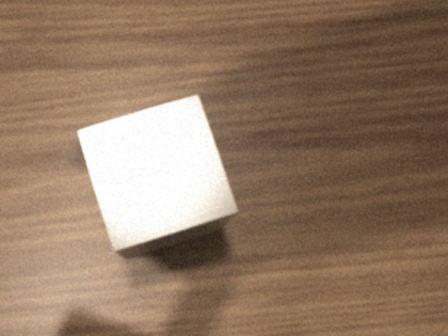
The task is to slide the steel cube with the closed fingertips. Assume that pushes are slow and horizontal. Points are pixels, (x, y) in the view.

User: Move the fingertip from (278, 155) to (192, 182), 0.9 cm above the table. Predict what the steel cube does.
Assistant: It slides along with almost no turn.
